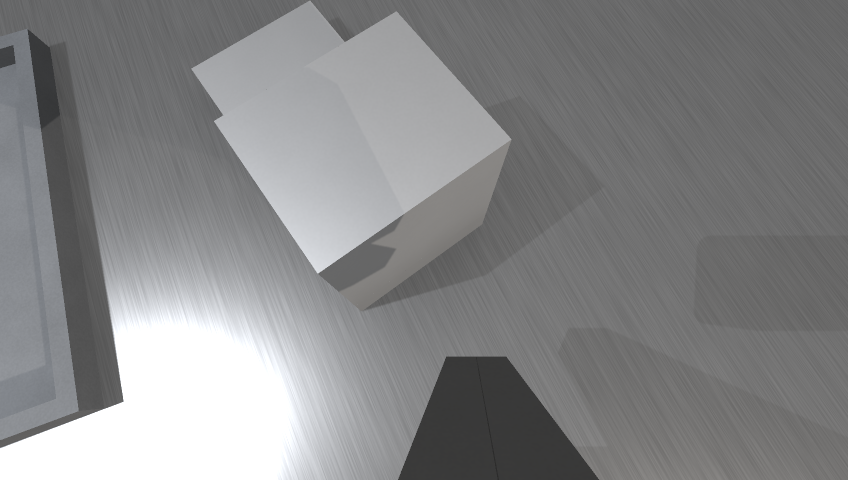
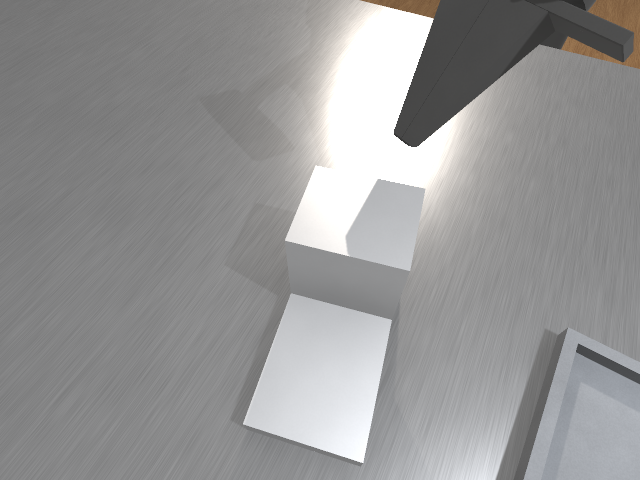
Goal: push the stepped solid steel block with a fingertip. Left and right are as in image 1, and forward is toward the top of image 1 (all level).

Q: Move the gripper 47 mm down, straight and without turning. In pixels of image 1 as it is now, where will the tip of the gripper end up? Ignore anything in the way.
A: (461, 370)

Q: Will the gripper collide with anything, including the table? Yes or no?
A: No

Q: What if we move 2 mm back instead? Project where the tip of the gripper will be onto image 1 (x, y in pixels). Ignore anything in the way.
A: (475, 378)

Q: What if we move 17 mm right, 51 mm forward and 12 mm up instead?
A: (545, 142)
